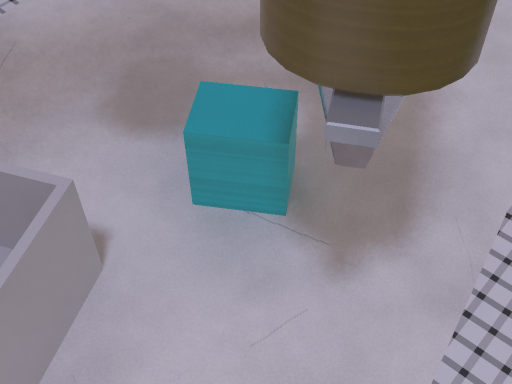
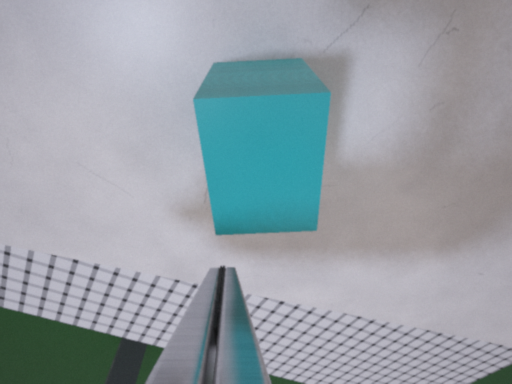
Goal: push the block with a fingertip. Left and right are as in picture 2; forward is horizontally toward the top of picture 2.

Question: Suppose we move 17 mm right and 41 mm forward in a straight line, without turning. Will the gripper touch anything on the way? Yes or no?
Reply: Yes
